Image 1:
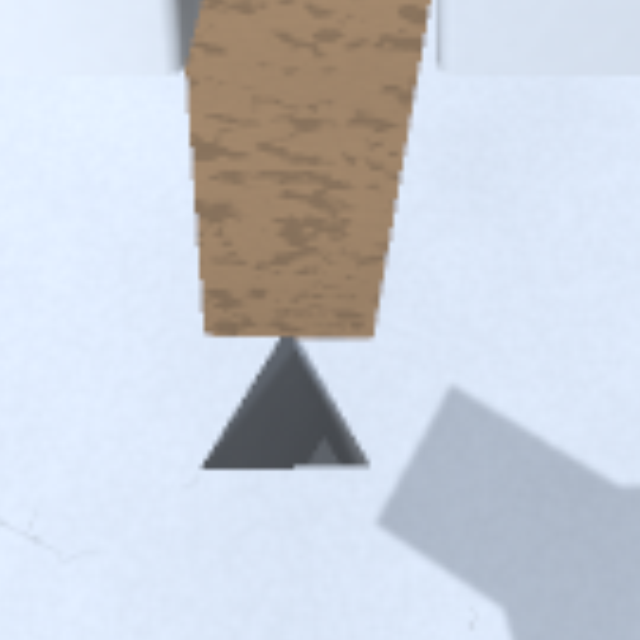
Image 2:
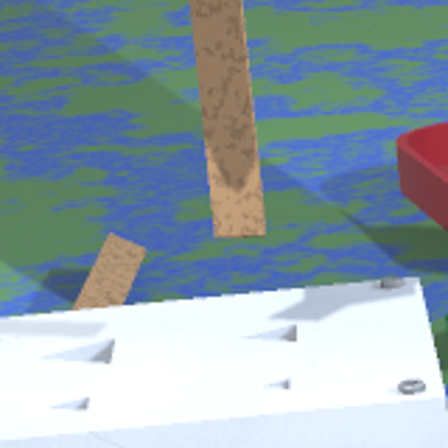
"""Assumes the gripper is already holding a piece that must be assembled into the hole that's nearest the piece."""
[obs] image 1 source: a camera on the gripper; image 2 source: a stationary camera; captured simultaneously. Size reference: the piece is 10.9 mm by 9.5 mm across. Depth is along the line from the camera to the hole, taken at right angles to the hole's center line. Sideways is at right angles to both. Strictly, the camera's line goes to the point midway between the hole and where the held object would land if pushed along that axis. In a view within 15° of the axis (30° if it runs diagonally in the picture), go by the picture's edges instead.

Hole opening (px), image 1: (286, 418)
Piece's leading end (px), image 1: (290, 292)
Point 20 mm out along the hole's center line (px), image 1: (259, 342)
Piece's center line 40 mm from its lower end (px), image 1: (303, 50)
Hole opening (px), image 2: (278, 334)
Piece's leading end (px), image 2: (248, 234)
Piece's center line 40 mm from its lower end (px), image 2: (225, 20)
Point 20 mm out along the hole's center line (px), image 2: (267, 231)
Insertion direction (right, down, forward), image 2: [0.10, 0.95, 0.29]
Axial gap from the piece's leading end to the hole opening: 19.2 mm
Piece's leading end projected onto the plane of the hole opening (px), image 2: (259, 333)
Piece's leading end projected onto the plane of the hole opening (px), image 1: (313, 369)

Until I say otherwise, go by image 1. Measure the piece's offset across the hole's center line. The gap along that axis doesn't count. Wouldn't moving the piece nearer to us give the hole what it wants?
Yes

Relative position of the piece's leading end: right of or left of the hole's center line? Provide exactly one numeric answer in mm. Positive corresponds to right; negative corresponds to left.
2.9

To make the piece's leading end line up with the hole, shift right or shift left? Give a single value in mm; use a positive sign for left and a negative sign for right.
2.9

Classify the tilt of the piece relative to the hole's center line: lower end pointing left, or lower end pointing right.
Left

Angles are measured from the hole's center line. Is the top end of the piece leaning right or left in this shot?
Right.

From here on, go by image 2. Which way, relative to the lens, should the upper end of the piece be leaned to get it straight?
Toward the lens

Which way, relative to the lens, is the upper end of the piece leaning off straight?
Away from the lens
